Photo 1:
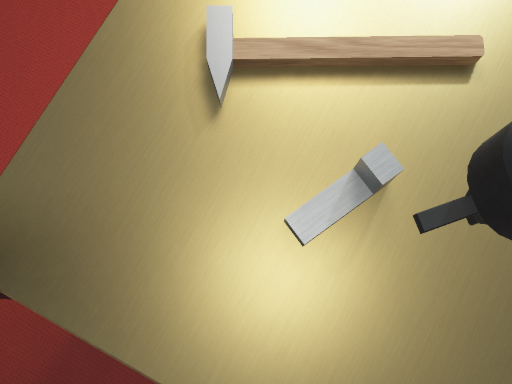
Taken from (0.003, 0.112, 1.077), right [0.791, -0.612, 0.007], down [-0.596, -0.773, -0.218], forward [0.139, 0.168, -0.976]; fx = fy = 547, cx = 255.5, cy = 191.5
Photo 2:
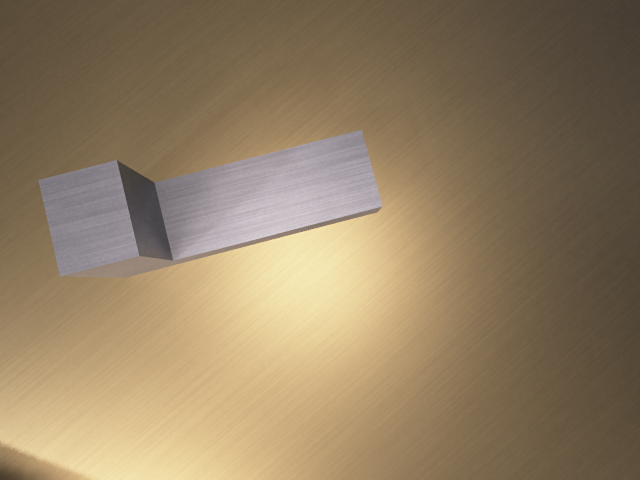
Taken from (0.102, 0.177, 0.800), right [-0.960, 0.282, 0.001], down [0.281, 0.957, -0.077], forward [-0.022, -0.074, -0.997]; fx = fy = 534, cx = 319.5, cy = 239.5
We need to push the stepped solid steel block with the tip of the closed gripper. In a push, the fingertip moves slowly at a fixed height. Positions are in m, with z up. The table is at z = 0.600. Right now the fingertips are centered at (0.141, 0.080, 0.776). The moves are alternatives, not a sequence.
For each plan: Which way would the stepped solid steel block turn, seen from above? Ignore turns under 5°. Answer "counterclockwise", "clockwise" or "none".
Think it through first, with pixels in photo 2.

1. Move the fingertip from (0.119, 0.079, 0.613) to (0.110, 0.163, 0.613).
Center of mass: (201, 211)
Path: (198, 34) to (288, 249)
Looking along the push, its line passes 0.023 m left of the center of mass.
Pushing on the left turns it clockwise.
Answer: clockwise

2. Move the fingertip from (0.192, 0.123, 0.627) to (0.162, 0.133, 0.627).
Center of mass: (201, 211)
Path: (10, 199) to (105, 202)
The line of the push goes through the center of mass.
That leaves almost no lever to turn it.
Answer: none
